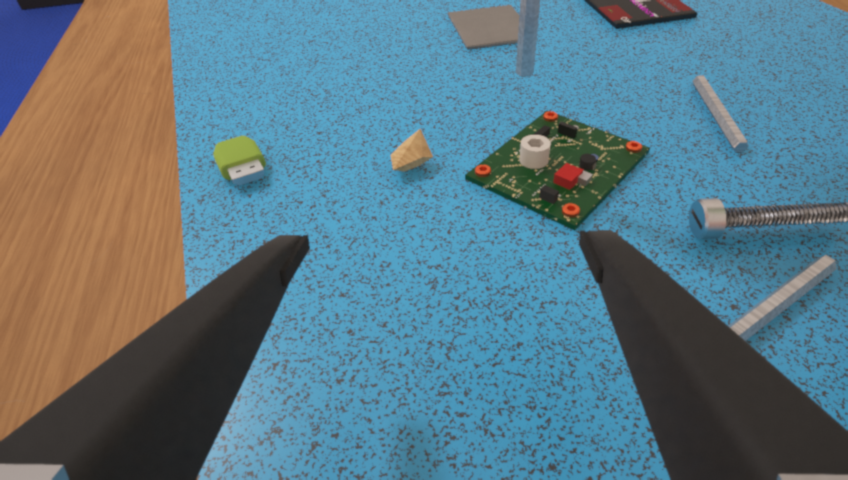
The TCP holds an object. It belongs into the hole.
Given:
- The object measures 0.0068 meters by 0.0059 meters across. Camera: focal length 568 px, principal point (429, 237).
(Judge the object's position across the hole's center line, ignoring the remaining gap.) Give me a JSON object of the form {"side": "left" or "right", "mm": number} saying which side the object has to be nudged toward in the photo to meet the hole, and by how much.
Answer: {"side": "right", "mm": 6.9}
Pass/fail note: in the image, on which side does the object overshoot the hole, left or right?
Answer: Left
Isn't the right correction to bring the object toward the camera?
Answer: No
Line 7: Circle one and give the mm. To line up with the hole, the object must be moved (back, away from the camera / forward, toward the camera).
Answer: Back, away from the camera, 10.8 mm
